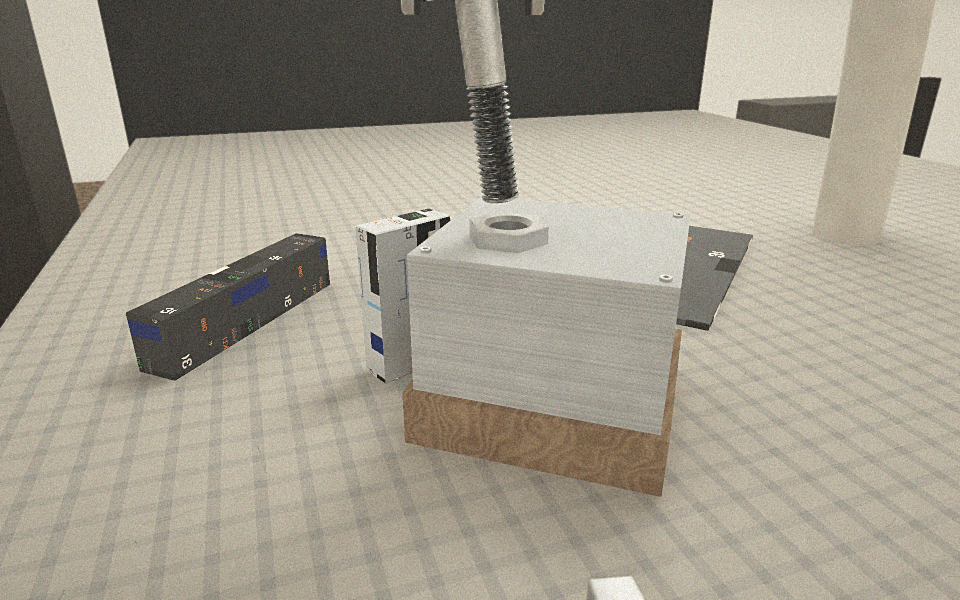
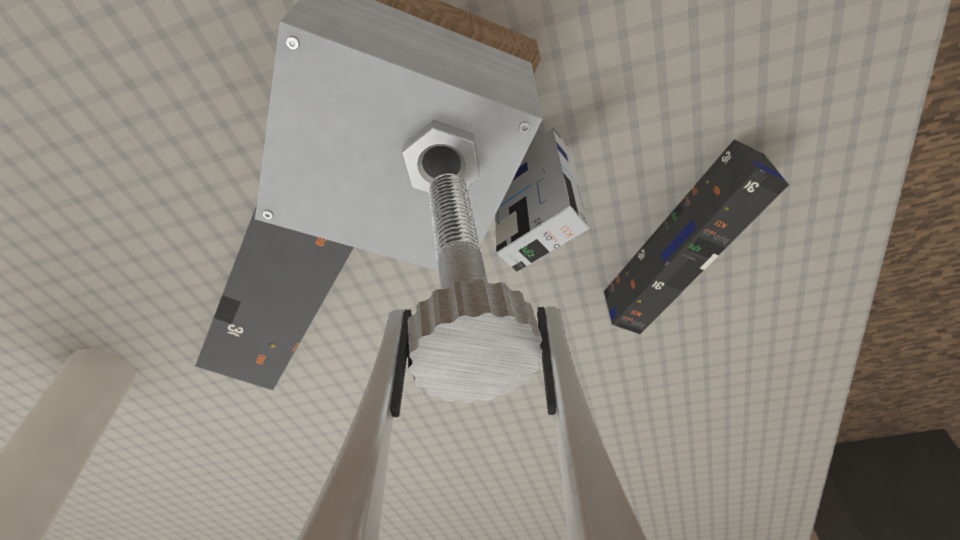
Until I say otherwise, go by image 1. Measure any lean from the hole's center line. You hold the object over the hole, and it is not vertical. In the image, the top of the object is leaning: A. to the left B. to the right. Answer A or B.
A
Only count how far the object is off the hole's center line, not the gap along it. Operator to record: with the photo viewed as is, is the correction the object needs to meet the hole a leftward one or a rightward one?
Rightward
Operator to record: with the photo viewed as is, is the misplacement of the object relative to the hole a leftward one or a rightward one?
Leftward
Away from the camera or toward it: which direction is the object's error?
Away from the camera.
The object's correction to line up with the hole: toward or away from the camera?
Toward
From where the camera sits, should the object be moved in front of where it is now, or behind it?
in front
